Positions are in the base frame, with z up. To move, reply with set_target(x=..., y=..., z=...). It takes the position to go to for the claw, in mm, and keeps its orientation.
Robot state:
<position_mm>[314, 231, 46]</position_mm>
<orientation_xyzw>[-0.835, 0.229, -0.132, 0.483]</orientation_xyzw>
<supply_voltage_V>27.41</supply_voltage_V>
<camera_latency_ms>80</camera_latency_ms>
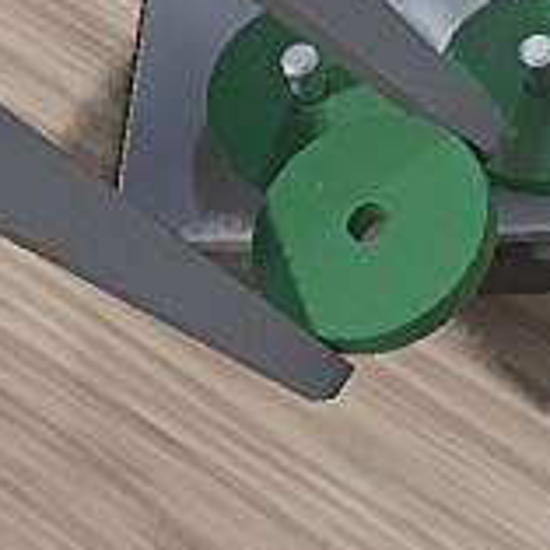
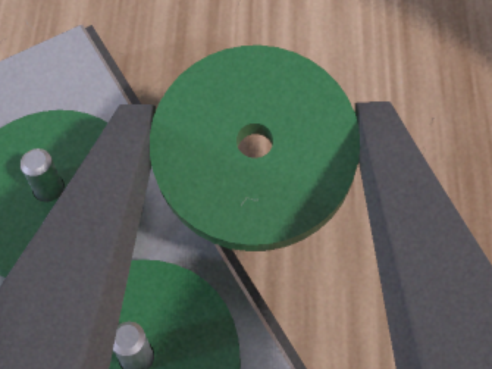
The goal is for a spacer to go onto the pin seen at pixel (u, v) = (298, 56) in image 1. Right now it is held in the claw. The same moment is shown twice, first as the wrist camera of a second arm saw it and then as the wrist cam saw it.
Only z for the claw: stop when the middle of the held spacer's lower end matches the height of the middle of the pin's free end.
set_target(x=314, y=231, z=40)
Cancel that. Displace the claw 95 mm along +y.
set_target(x=314, y=326, z=46)
